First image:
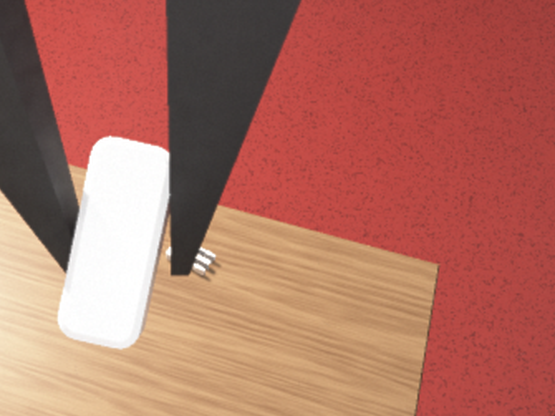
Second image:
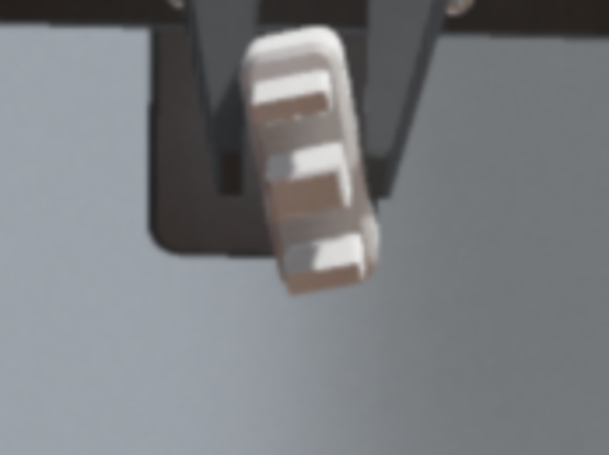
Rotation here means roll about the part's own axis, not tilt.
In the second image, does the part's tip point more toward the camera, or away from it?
Toward
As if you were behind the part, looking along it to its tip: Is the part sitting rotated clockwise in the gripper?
Yes
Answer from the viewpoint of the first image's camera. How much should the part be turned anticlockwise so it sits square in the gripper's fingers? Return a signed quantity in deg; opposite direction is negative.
13
